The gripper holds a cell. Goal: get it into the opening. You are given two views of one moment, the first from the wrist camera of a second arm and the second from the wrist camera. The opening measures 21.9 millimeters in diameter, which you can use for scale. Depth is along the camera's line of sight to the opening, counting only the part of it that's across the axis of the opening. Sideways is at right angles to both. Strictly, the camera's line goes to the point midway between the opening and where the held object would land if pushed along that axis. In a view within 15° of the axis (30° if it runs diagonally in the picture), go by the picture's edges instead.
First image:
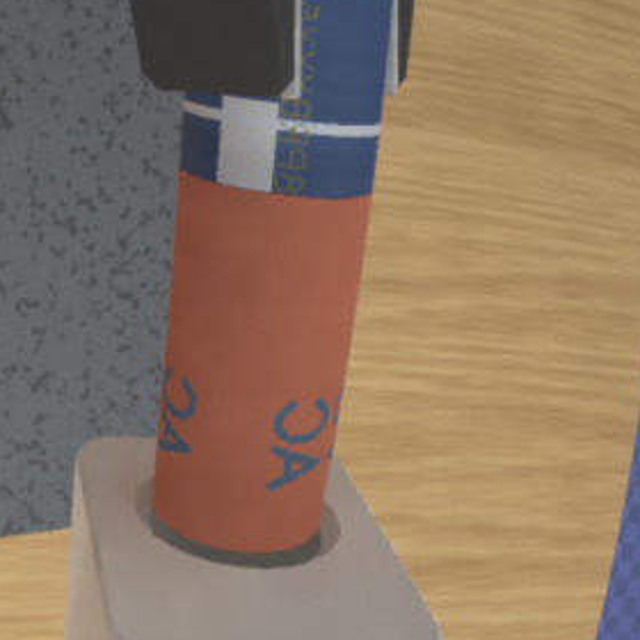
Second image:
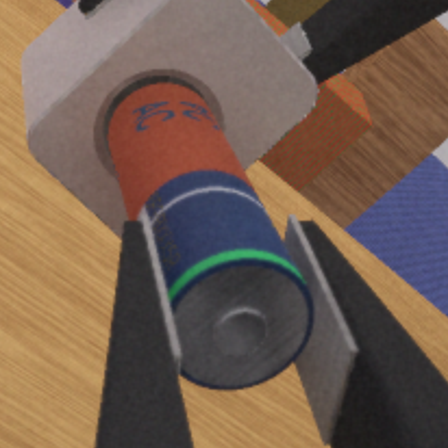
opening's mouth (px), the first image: x=238, y=512
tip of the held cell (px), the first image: x=235, y=510
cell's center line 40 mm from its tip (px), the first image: x=274, y=188
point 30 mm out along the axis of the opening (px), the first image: x=270, y=278
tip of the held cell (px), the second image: x=161, y=133
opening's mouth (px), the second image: x=159, y=132
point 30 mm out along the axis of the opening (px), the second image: x=186, y=196
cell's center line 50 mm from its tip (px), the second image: x=211, y=256
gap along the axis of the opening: 0.2 mm
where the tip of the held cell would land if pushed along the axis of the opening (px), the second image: x=161, y=133
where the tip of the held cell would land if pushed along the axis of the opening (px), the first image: x=235, y=512

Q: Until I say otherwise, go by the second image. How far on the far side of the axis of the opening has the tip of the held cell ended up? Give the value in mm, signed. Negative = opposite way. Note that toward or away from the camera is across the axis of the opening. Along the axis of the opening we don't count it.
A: 0.4

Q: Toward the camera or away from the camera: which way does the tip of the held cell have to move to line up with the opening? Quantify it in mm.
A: toward, 0.4 mm
